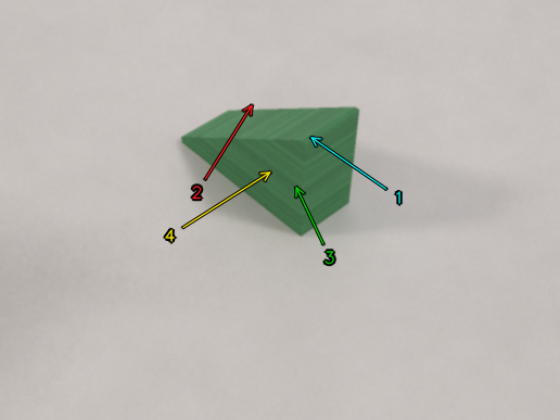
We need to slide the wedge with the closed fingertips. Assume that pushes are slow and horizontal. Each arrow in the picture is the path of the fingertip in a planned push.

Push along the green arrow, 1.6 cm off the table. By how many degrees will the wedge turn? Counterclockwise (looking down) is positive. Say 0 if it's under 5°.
0
